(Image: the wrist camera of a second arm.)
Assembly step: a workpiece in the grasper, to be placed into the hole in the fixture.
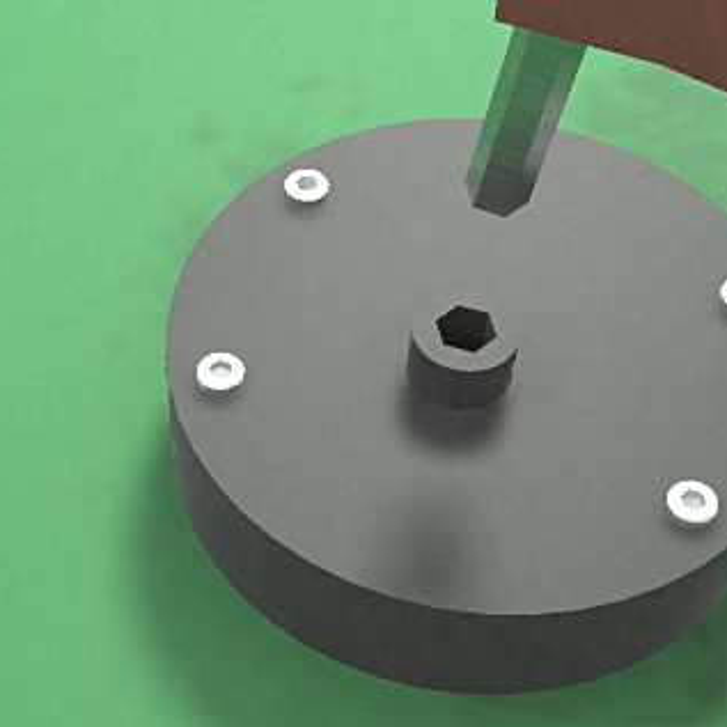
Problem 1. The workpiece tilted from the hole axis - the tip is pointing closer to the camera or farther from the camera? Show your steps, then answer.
Tip at (495, 194)
20 mm back along its center line: (534, 83)
If it were straight, that would be at (517, 73)
The difference has a component of 6.8 px closer to the camera
At about 5.66 px/mm, that's 6.8 / 5.66 = 1.2 mm
Its top leans asin(1.2 / 20) = 3° that way, so its tip points farther from the camera
Answer: Farther

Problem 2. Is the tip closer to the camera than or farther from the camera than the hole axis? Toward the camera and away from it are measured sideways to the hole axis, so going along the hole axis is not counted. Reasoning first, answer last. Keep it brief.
Tip at (495, 194), hole at (466, 328)
Gap along the axis ≈ 22.1 mm
Pushed straight in, it lands at (474, 307)
Its miss has a component of 22.4 px farther from the camera
Scale that way ≈ 5.36 px/mm
Offset = 22.4 / 5.36 = 4.2 mm
Answer: Farther

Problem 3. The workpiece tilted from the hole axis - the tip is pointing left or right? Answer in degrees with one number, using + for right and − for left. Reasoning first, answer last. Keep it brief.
Tip at (495, 194)
20 mm back along its center line: (534, 83)
If it were straight, that would be at (517, 73)
The difference has a component of 18.3 px right
At about 8.44 px/mm, that's 18.3 / 8.44 = 2.2 mm
Its top leans asin(2.2 / 20) = 6° that way, so its tip points left
Answer: -6

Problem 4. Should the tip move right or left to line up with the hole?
Left

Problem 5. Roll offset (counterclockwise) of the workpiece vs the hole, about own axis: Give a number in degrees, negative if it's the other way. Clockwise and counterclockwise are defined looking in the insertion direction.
0

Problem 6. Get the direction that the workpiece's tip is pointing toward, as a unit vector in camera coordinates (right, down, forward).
[-0.08, 0.47, 0.88]

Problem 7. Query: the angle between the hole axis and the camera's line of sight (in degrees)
41 deg

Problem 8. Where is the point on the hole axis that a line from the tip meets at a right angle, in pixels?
(486, 216)
